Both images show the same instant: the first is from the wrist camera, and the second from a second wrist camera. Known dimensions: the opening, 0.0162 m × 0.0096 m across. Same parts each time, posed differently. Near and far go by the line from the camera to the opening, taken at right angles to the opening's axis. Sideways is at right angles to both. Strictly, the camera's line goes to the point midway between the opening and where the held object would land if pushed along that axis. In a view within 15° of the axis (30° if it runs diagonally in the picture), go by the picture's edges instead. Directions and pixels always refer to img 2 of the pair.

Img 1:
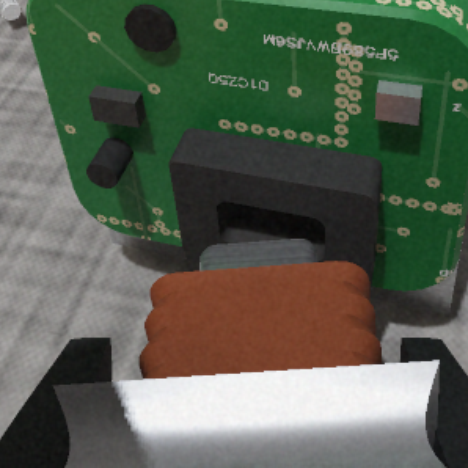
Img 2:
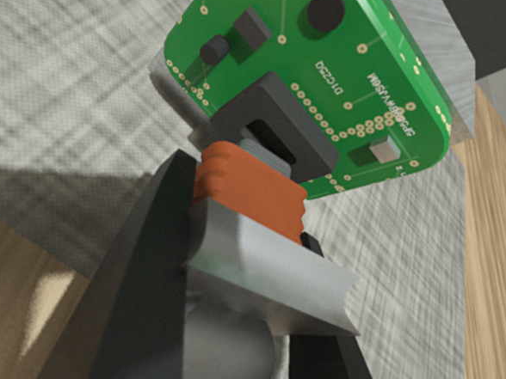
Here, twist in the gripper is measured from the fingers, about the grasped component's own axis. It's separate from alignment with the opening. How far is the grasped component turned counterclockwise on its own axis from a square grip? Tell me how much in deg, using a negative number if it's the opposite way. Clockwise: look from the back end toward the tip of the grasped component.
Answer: 6
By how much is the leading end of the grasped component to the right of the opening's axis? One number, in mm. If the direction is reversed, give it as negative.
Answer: -0.1
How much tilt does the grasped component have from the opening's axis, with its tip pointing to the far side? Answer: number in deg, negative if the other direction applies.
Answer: -1
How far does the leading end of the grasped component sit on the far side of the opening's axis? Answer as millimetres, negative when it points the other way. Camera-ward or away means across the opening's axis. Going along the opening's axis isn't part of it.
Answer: 0.0
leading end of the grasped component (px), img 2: (259, 159)
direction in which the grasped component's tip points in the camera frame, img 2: [0.19, -0.80, 0.57]
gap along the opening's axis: 5.7 mm

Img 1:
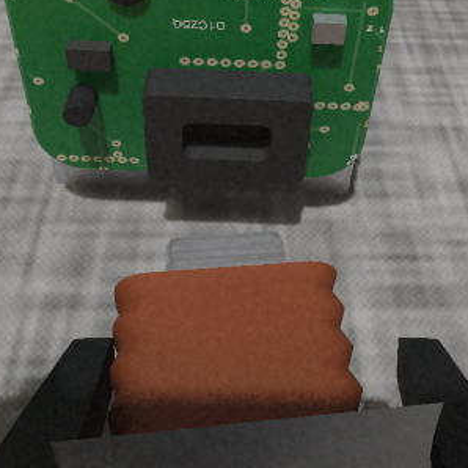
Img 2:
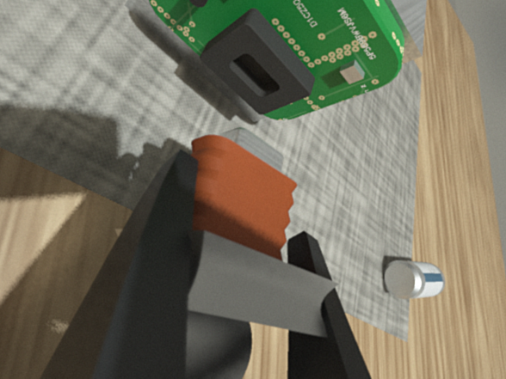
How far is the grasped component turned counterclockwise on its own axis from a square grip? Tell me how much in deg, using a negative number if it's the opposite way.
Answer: -4
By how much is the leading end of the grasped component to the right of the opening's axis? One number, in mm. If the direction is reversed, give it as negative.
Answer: 6.4
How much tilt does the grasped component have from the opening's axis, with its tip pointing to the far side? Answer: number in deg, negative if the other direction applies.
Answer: -5
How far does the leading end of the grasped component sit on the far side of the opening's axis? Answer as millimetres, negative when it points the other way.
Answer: -9.2
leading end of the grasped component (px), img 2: (252, 145)
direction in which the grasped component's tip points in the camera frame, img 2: [0.23, -0.90, 0.37]
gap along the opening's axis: 29.4 mm

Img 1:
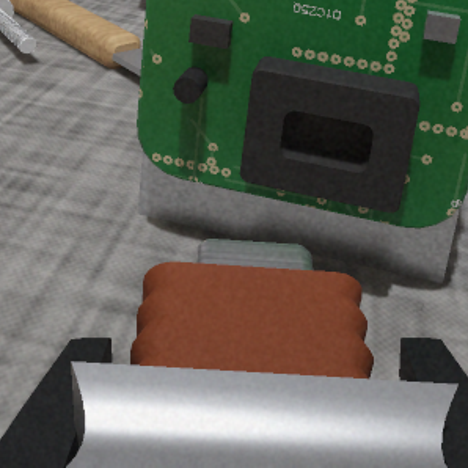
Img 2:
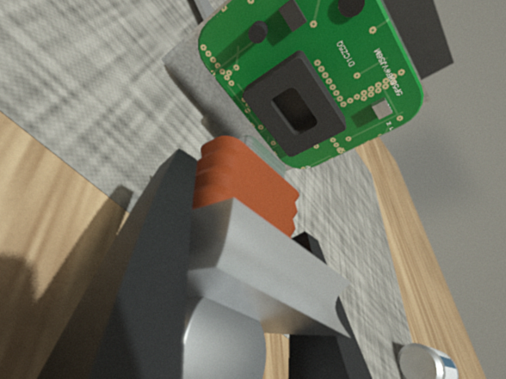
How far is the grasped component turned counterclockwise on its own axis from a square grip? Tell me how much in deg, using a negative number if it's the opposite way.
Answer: -5
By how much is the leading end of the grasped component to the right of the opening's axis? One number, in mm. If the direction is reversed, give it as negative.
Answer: -8.4
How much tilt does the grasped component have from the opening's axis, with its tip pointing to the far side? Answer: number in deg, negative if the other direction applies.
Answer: -17
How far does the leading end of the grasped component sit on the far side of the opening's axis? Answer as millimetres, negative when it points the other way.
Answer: -1.2
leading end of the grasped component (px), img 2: (256, 157)
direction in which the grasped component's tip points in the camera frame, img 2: [0.19, -0.80, 0.57]
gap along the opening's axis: 31.0 mm

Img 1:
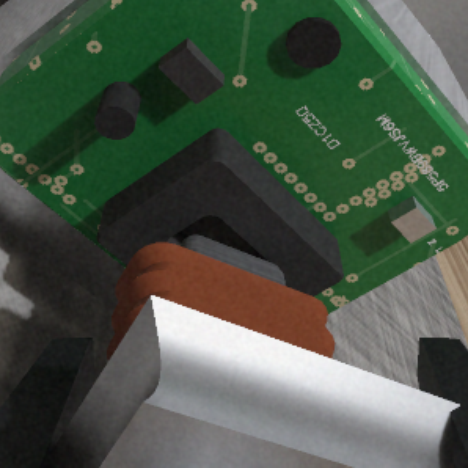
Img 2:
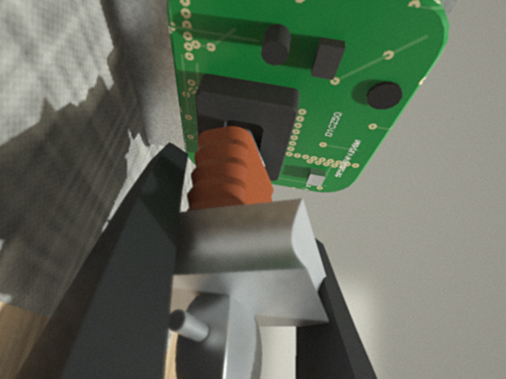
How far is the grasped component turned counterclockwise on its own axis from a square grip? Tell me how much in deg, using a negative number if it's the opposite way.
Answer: -30
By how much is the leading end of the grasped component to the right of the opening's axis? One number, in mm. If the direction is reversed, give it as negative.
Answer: 0.0
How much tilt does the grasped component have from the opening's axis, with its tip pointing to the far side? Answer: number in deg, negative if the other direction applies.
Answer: 2
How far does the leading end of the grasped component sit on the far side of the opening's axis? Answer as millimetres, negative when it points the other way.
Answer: 0.0
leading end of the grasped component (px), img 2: (240, 150)
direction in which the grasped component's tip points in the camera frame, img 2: [0.05, -0.81, 0.59]
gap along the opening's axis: 2.4 mm

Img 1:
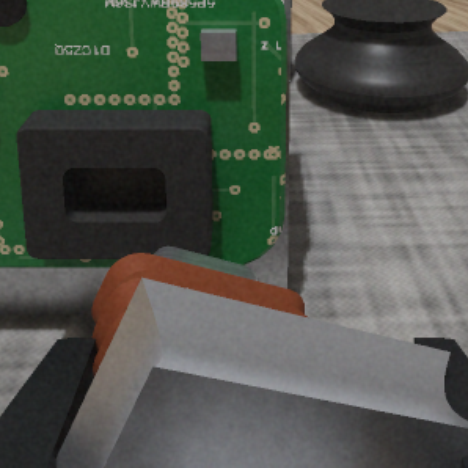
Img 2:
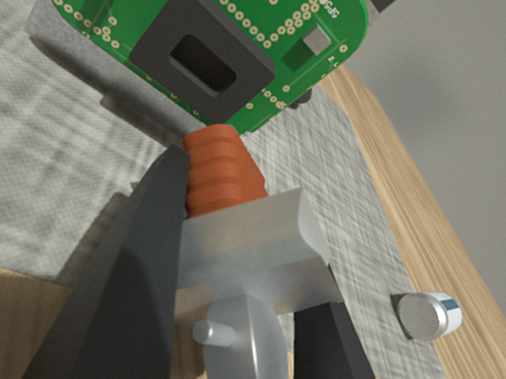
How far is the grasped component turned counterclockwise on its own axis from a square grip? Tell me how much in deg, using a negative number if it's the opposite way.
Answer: -26
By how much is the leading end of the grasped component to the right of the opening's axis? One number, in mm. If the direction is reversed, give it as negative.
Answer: 8.8
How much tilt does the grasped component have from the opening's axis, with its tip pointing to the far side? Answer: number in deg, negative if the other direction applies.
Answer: -9
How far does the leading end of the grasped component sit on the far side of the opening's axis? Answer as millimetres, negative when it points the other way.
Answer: 12.3
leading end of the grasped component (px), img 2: (225, 146)
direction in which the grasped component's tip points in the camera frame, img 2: [-0.13, -0.82, 0.55]
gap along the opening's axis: 13.6 mm
